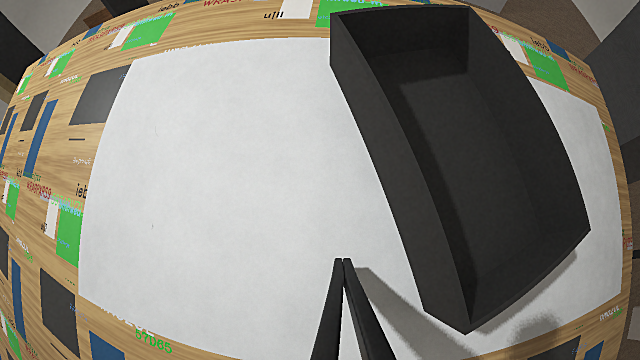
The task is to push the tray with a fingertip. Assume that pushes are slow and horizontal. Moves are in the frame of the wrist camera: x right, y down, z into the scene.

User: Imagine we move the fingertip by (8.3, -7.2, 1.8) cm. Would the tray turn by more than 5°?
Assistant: No

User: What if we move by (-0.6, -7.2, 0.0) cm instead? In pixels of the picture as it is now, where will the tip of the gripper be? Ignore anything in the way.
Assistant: (331, 142)
